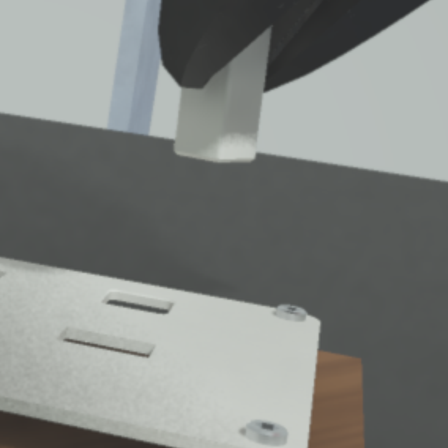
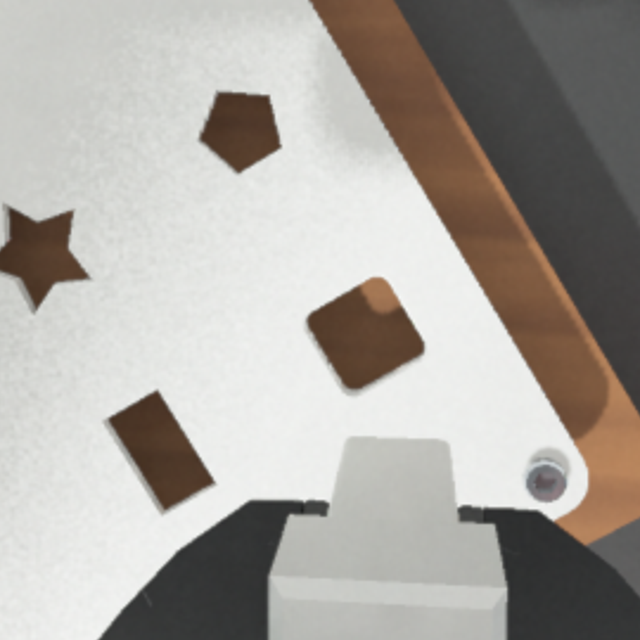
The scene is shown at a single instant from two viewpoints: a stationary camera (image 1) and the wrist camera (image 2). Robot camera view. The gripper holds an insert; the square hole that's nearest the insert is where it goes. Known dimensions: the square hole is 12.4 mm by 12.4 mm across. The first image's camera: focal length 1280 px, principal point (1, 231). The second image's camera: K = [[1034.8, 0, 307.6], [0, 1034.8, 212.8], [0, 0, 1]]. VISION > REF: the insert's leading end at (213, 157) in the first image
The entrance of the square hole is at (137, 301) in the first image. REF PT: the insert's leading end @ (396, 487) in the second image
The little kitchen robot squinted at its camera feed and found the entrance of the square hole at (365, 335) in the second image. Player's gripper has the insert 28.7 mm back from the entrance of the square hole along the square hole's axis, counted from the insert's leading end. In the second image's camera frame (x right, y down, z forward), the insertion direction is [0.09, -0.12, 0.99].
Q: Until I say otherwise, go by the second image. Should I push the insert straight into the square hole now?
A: No. Tilt the insert's back end 2.1° farther from the camera, pivoting on its tip. Twist it 31.5° counterclockwise, as seen from its back end. Move the insert 0.48 cm left and 0.84 cm closer to the camera. Then push it straight in.

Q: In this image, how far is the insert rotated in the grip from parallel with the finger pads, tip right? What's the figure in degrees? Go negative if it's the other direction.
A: 1.0
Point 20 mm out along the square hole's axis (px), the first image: (154, 196)
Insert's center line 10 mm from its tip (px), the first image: (220, 102)
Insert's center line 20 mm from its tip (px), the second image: (391, 571)
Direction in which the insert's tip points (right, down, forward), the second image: [0.10, -0.08, 0.99]
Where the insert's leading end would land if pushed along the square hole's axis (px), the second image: (397, 402)
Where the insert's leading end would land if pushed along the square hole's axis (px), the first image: (188, 312)

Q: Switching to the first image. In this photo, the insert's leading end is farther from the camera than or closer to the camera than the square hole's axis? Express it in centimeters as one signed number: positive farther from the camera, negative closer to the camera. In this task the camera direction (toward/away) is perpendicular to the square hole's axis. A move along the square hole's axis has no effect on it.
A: -0.19

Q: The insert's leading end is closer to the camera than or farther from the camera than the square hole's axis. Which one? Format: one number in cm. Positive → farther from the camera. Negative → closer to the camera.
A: -0.19
